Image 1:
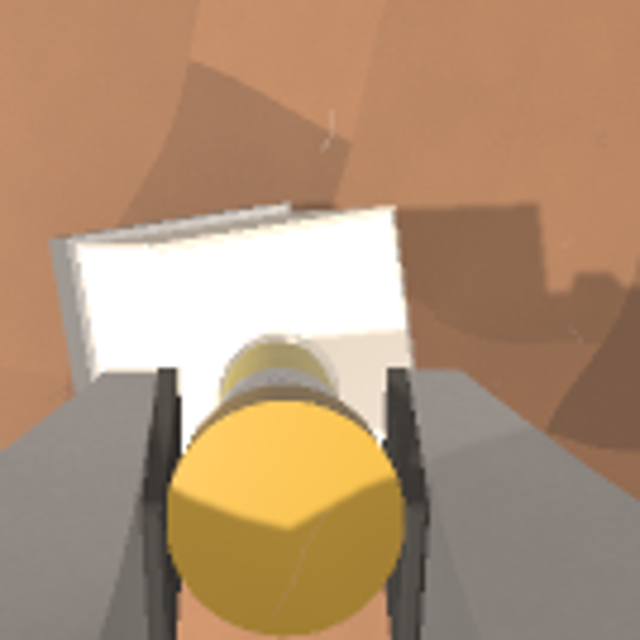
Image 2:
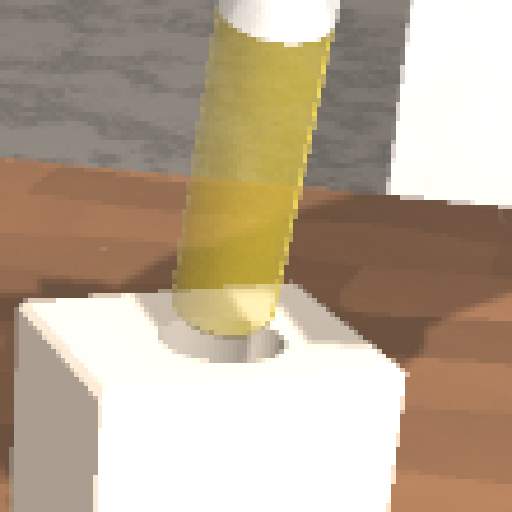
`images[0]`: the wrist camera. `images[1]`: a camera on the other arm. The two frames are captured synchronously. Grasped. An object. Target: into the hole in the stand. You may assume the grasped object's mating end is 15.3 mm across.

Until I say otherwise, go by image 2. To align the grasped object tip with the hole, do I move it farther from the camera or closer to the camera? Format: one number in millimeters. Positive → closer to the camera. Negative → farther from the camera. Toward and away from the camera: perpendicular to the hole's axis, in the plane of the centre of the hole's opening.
-2

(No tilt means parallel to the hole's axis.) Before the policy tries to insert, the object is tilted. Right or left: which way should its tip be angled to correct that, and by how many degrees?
Right, 4.6 degrees

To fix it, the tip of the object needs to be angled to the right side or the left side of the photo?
It needs to be angled to the right side.

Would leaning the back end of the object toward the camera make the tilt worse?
Yes

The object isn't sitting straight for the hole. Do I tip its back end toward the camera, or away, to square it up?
Away
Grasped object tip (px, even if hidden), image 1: (277, 394)
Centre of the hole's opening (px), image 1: (279, 396)
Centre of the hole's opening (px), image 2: (222, 339)
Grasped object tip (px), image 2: (222, 308)
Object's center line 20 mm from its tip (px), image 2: (243, 194)
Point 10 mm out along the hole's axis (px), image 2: (227, 275)
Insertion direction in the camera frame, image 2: [-0.06, 0.89, 0.46]
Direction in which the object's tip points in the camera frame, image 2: [-0.12, 0.70, 0.71]
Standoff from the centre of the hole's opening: 6 mm
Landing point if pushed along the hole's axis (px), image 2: (219, 345)
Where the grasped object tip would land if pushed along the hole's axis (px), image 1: (265, 390)

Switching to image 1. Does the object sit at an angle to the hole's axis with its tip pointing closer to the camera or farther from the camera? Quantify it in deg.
17.4° farther

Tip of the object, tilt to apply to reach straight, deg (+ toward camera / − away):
17.4°
